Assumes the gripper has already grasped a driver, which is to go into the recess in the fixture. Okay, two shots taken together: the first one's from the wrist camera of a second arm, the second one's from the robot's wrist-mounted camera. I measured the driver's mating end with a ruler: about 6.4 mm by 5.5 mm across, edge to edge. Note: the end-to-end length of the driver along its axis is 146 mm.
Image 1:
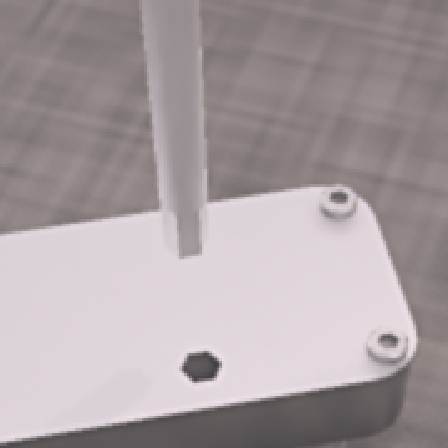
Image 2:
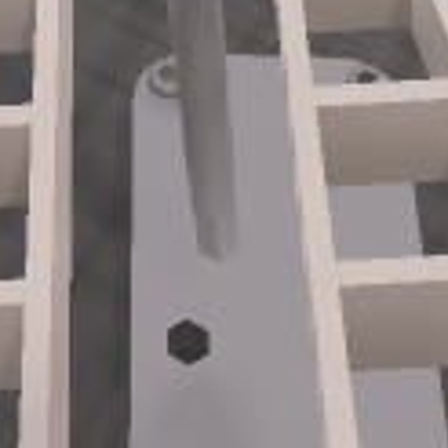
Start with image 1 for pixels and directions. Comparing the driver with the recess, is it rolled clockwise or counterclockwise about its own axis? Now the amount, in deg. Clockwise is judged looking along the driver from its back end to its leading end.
2° counterclockwise
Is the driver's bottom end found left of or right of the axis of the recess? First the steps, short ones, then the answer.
Leading end at [186, 243], recess at [201, 366]
Gap along the axis ≈ 24.1 mm
Pushed straight in, it lands at [192, 352]
Its miss has a component of 8.0 px left
Scale that way ≈ 6.28 px/mm
Offset = 8.0 / 6.28 = 1.3 mm
Answer: Left
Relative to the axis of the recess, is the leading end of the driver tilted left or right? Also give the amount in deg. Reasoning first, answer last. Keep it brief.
Leading end at [186, 243]
30 mm back along its center line: [175, 80]
If it were straight, that would be at [176, 61]
The difference has a component of 2.4 px left
At about 8.43 px/mm, that's 2.4 / 8.43 = 0.3 mm
Its back end leans asin(0.3 / 30) = 1° that way, so its leading end points right
Answer: 1° right
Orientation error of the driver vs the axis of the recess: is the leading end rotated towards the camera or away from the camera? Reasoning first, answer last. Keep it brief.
If it were straight, the driver would be seen about 44° from end-on
It's seen about 38° from end-on
Its back end leans 44 - 38 = 6° towards the camera, so its leading end points away from the camera
Answer: Away
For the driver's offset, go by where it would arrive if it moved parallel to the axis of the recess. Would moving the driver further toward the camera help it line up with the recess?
Yes
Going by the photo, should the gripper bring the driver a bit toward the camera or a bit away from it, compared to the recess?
A bit toward the camera, 3.1 mm.
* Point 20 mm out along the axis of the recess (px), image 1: [197, 279]
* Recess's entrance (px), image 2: [187, 341]
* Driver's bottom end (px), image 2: [218, 241]
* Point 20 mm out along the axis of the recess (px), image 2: [193, 263]
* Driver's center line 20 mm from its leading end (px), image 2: [209, 149]
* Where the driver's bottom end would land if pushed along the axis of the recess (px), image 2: [210, 337]
